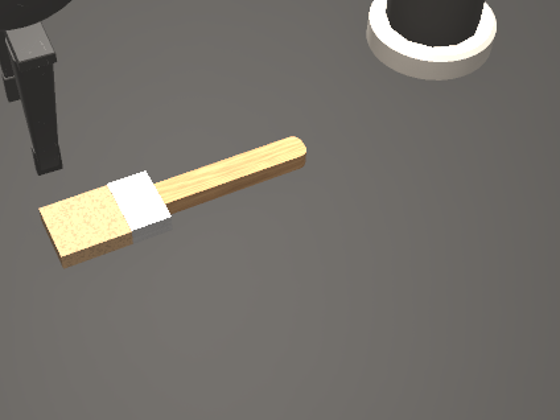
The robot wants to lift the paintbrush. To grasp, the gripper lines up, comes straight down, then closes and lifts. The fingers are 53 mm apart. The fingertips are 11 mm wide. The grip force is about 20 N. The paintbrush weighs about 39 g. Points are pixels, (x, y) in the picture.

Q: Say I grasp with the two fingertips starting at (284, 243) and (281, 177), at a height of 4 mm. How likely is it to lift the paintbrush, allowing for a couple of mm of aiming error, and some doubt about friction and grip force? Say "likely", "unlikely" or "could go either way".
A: unlikely
